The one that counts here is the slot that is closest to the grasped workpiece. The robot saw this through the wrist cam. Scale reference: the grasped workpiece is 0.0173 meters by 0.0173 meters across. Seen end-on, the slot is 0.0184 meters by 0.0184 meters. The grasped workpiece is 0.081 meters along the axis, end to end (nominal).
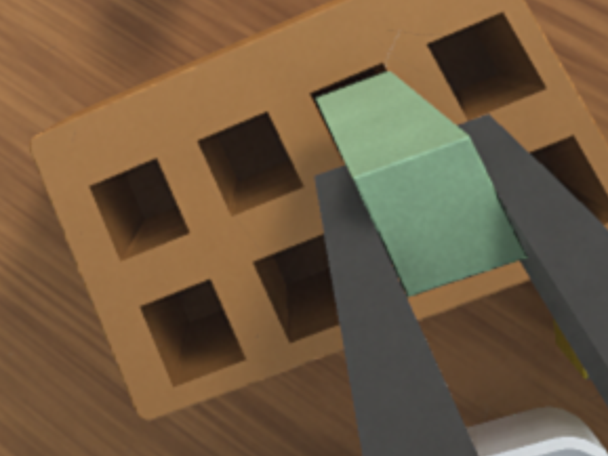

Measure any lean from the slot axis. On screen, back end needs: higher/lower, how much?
Higher, 3°
